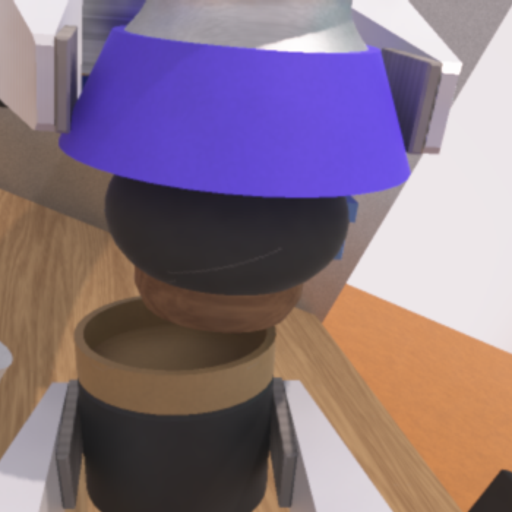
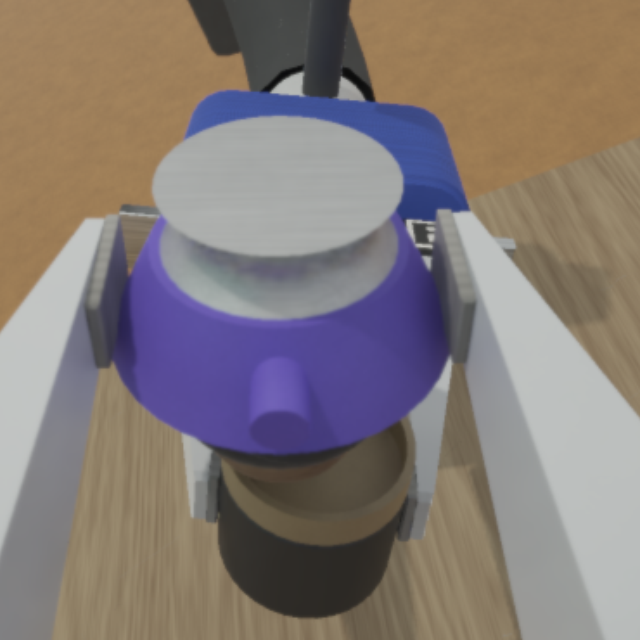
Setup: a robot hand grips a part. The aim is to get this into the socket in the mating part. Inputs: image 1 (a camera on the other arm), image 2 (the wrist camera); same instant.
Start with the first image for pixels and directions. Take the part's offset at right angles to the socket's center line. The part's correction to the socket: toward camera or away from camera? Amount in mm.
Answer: Toward camera, 1.9 mm.
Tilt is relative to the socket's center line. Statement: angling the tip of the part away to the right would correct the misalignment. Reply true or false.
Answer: true
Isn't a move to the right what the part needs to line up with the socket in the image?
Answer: No
